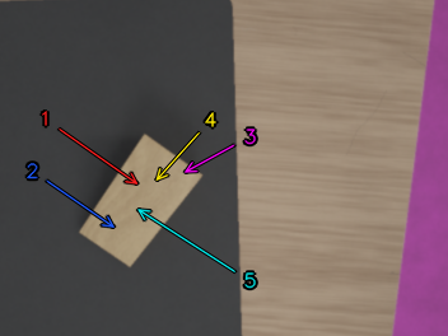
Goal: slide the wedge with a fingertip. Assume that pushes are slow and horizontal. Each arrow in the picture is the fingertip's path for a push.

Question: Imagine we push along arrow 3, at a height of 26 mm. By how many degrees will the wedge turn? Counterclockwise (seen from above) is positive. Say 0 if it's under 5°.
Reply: 0
